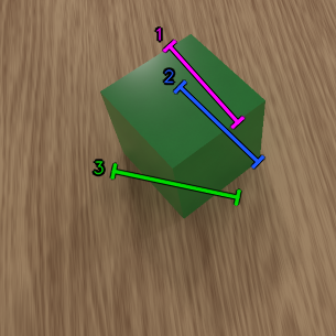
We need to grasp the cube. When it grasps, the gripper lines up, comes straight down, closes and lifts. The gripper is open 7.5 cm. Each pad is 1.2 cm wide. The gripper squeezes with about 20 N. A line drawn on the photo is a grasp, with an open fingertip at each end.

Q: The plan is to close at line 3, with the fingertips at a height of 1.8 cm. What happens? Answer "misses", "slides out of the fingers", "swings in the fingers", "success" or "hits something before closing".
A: slides out of the fingers
